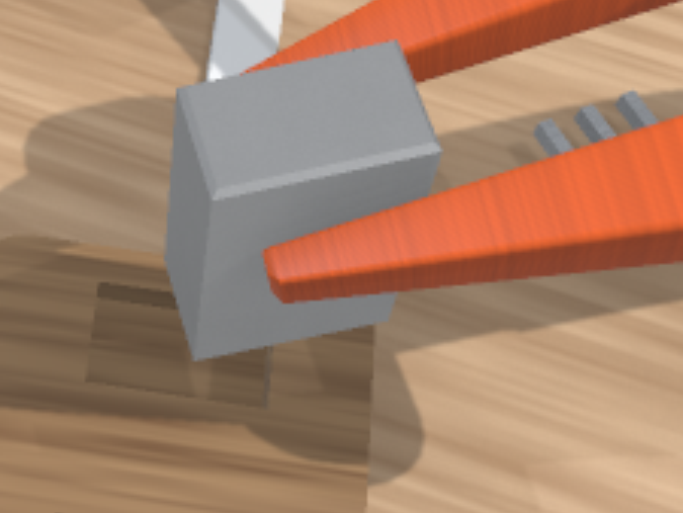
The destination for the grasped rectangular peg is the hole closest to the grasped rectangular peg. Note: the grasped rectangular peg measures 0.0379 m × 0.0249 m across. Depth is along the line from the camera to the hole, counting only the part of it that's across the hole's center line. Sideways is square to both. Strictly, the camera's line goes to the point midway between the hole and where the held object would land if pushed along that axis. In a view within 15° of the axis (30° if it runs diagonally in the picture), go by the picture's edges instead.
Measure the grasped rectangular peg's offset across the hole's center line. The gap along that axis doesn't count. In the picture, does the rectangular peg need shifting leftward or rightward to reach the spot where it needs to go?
It needs shifting leftward.

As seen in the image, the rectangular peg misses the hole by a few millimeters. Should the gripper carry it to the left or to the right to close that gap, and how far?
To the left, 13.4 mm

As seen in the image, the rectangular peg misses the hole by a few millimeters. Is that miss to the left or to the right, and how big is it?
To the right, 13.4 mm

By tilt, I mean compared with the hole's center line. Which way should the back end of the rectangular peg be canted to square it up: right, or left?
It should be canted right.

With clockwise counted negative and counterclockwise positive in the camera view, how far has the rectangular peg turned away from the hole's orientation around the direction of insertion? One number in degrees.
+18°

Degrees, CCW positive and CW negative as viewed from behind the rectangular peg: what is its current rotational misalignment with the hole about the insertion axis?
18°

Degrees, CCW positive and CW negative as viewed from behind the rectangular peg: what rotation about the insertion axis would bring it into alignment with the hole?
-18°
